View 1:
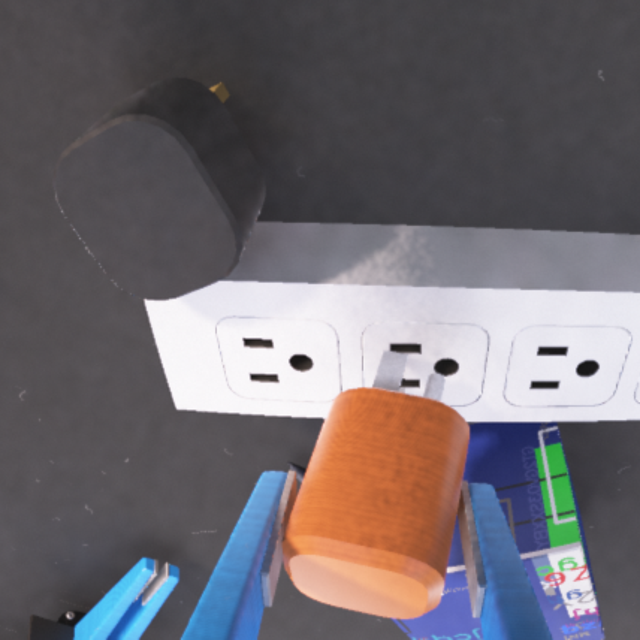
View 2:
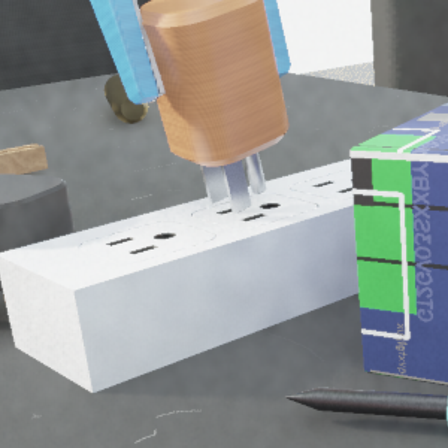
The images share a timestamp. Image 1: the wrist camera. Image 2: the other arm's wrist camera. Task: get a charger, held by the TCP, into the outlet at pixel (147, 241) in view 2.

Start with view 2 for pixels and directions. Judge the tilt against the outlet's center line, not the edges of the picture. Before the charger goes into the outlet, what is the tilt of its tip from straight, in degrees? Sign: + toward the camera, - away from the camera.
-8°

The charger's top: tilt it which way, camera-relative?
Away from the camera.

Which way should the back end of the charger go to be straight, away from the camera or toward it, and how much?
Away from the camera, 8 degrees.

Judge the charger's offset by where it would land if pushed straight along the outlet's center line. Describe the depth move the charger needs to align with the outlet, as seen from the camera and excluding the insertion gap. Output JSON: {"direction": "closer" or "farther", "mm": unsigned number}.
{"direction": "closer", "mm": 20.0}

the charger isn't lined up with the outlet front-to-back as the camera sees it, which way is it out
back, away from the camera

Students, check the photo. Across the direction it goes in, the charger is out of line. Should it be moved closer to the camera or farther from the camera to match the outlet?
Closer

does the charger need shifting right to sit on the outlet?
no

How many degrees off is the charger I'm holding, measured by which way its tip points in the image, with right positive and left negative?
7°
